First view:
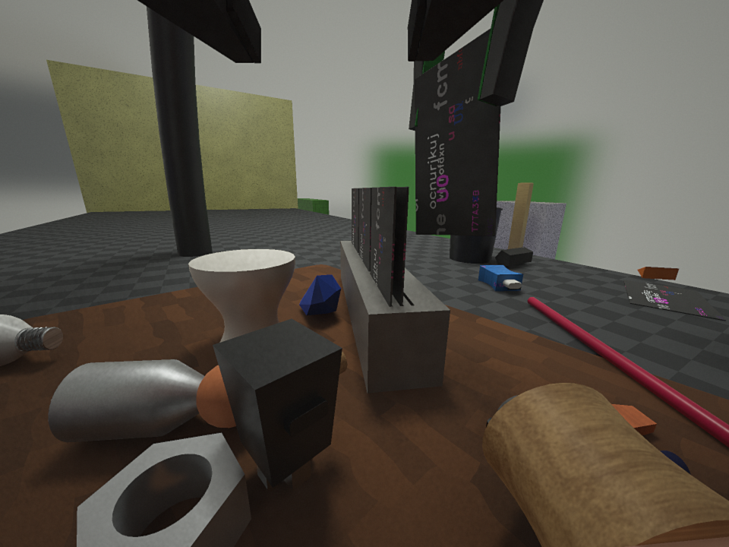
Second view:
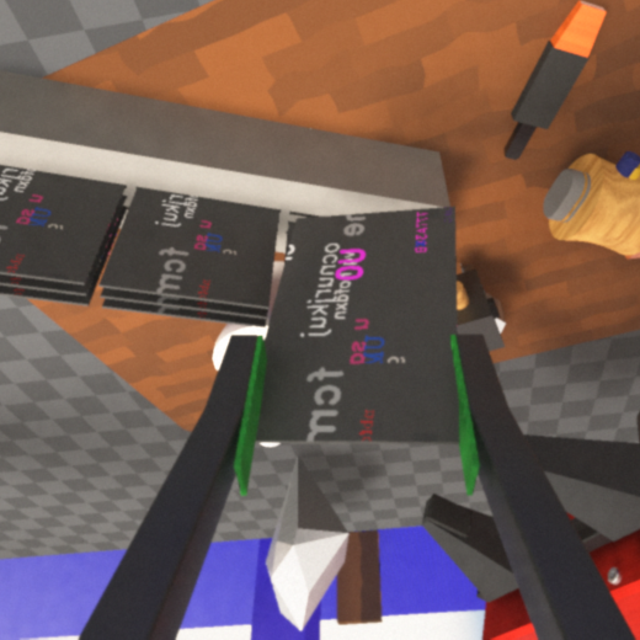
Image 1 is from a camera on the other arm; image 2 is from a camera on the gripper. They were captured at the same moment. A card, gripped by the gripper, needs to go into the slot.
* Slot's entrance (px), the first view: (397, 286)
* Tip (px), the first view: (449, 235)
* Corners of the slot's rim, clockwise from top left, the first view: (385, 273), (388, 272), (414, 305), (410, 305)
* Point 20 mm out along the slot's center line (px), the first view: (399, 250)
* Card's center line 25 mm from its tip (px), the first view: (450, 186)
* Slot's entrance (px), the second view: (357, 223)
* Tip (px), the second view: (373, 213)
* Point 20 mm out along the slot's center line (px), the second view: (358, 257)
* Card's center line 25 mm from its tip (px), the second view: (367, 264)
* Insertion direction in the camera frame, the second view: [-0.02, -0.74, 0.67]
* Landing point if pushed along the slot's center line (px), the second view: (371, 165)
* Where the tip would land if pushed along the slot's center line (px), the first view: (445, 284)
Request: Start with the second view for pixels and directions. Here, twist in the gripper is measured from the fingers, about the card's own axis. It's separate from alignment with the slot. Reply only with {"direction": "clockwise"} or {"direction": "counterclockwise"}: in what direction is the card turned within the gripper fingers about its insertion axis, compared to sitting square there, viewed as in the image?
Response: {"direction": "counterclockwise"}
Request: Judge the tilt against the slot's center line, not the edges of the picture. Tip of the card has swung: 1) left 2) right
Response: 2
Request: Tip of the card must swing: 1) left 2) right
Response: 1
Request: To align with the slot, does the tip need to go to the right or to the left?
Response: Left
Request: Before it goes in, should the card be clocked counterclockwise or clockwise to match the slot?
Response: clockwise
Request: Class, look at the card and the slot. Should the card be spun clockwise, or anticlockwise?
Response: clockwise
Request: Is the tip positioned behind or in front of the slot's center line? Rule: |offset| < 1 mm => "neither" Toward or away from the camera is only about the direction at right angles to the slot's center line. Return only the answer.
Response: In front
